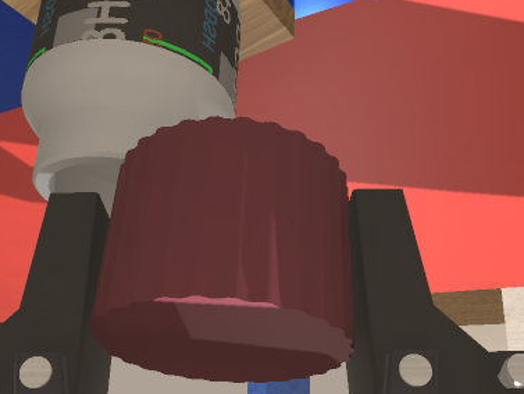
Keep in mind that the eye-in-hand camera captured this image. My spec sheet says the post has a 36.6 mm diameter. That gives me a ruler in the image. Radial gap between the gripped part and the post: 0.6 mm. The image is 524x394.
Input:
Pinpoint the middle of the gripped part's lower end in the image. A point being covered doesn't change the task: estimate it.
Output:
(232,192)
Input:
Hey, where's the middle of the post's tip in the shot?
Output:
(119,197)
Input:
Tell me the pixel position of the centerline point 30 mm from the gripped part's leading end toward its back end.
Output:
(221,341)
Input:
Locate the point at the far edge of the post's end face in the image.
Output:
(123,227)
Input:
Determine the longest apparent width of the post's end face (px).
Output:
166 px
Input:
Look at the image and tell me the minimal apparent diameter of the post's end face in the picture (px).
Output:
68 px
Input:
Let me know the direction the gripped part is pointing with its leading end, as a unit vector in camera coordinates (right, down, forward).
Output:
[0.07, -0.88, 0.47]
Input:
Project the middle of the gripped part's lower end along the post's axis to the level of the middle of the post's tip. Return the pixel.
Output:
(233,177)
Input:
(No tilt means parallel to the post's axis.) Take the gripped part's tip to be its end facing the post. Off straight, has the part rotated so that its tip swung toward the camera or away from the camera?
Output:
Away from the camera
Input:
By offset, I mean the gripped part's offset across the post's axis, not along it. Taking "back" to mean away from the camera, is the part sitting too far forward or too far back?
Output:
too far forward
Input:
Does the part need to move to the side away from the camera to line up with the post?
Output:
Yes
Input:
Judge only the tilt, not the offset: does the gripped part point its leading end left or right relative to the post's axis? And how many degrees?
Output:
Right, 1 deg
